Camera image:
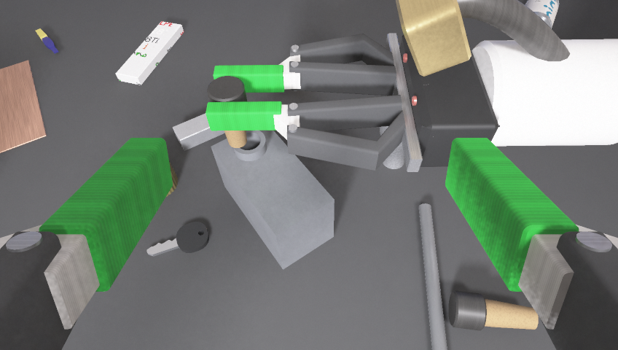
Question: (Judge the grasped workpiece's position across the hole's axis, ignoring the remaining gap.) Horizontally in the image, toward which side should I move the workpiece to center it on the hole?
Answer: The right.

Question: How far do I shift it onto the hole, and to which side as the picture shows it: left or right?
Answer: 7 mm to the right

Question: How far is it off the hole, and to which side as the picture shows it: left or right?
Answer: 7 mm to the left
